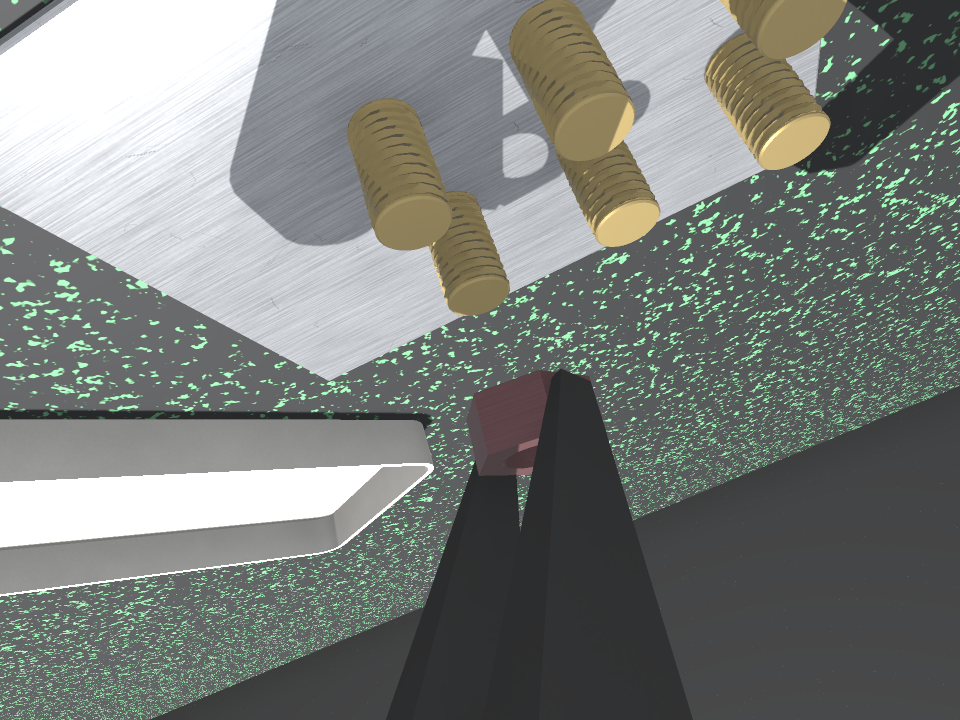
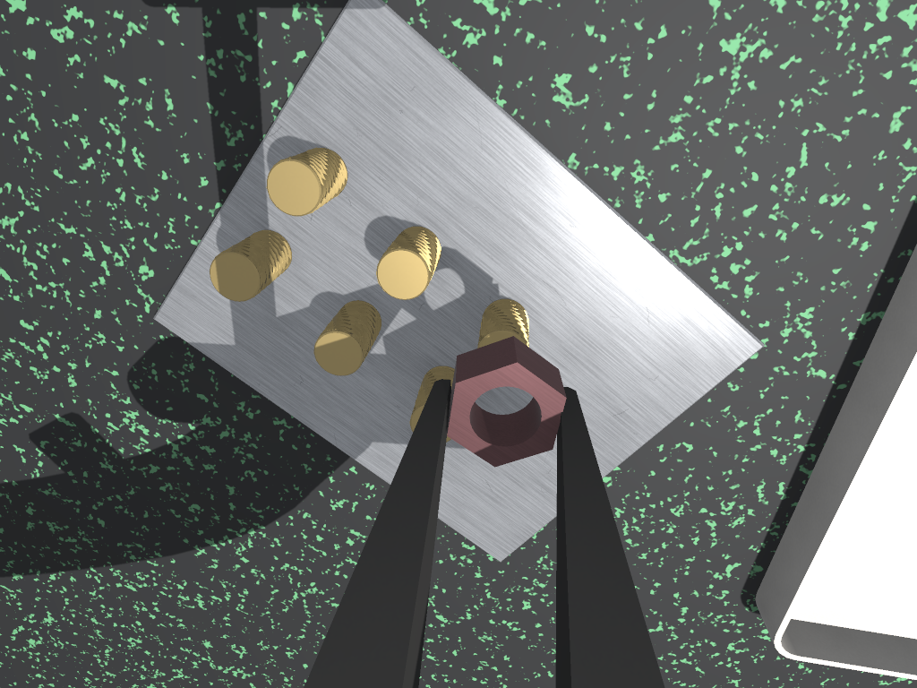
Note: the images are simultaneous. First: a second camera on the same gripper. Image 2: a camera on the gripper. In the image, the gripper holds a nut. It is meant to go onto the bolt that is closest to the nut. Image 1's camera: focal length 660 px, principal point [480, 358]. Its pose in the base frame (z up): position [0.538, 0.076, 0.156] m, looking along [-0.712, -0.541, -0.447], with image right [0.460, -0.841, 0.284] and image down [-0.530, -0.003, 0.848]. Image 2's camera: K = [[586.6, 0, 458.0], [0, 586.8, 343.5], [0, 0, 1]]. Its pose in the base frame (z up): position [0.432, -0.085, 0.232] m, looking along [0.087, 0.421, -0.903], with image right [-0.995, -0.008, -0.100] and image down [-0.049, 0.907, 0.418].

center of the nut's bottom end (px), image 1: [525, 397]
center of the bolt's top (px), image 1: [479, 298]
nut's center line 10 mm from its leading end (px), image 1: [537, 439]
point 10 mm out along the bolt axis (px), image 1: [492, 333]
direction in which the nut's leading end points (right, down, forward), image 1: [-0.22, -0.89, 0.41]
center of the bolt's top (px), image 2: [502, 354]
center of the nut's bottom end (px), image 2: [502, 387]
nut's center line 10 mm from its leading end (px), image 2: [504, 408]
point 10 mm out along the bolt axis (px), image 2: [501, 369]
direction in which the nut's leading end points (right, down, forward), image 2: [0.02, -0.45, 0.89]
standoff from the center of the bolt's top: 26.5 mm
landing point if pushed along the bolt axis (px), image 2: [505, 343]
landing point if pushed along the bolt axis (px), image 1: [491, 300]
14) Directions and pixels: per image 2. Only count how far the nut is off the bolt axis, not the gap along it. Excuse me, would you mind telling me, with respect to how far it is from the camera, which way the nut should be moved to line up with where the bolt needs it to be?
Farther from the camera
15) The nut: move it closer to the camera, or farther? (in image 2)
Farther
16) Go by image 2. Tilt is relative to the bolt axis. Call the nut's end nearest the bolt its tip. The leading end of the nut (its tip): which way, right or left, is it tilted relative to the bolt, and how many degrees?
Left, 5°
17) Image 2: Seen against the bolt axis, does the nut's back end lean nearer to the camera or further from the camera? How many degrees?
2° further
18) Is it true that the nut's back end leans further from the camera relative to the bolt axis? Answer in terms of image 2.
yes
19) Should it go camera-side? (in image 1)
Yes.
